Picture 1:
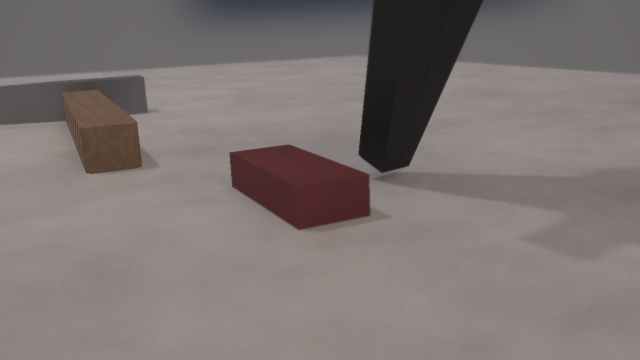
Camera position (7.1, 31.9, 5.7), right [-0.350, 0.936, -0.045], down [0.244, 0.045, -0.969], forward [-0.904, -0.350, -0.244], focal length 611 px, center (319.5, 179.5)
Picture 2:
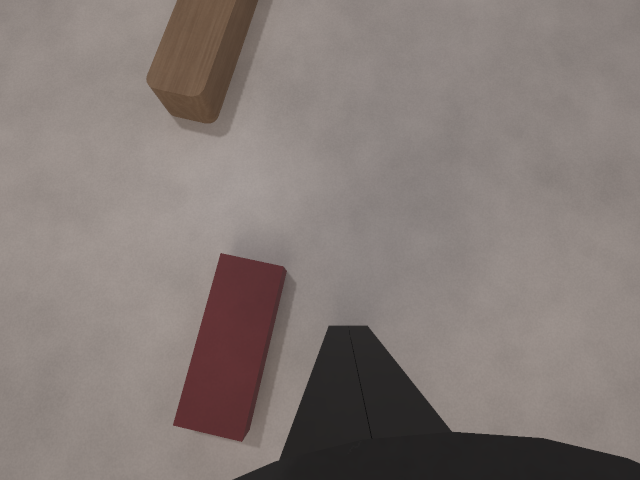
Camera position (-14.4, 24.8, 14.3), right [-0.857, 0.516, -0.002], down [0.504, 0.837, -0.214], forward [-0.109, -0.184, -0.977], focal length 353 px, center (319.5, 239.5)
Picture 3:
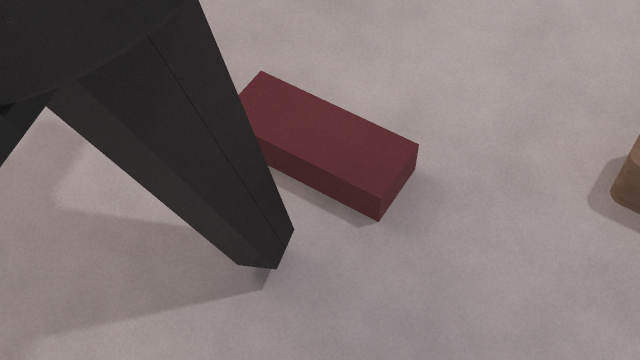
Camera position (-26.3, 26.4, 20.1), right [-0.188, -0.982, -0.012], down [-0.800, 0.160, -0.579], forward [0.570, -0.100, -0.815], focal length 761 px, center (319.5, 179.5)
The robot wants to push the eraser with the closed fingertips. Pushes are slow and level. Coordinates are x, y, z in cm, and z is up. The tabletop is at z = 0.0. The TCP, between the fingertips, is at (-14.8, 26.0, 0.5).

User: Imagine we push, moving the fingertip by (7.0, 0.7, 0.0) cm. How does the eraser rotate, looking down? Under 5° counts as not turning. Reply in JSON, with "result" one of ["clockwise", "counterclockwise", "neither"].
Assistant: {"result": "clockwise"}
